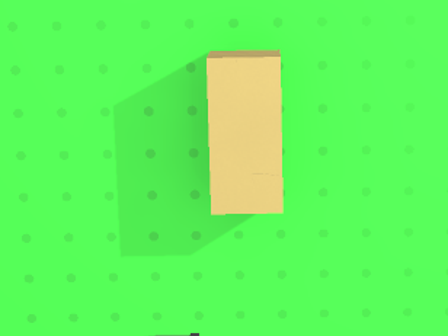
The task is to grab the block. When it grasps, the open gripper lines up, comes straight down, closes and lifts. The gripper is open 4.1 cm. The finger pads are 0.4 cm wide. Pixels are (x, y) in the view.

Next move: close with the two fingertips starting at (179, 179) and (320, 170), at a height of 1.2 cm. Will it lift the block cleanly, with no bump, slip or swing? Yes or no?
Yes
